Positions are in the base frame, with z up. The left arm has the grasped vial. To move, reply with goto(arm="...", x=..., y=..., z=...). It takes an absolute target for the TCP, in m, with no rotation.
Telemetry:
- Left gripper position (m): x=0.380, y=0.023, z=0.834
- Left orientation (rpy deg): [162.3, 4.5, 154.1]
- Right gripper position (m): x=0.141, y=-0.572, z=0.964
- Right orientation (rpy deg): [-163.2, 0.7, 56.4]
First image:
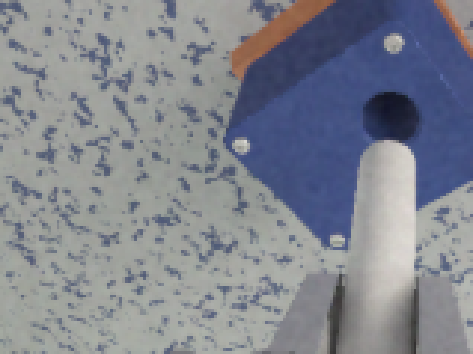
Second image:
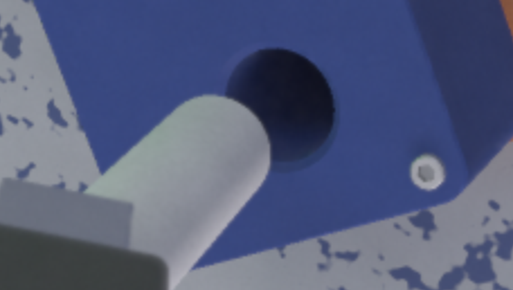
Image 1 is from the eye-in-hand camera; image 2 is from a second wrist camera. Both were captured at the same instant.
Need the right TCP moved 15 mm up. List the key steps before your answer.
Now at x=0.141, y=-0.572, z=0.964
Move by x=0.000, y=0.000, z=0.015
x: 0.141 + 0.000 = 0.141
y: -0.572 + 0.000 = -0.572
z: 0.964 + 0.015 = 0.979
So: goto(arm="right", x=0.141, y=-0.572, z=0.979)
